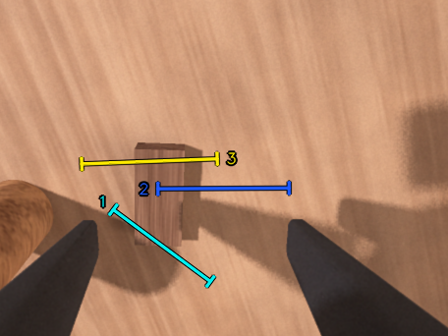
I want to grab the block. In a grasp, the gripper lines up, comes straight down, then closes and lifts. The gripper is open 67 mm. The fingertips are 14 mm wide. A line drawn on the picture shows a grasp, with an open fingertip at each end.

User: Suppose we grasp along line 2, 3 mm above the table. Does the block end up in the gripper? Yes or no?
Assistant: No
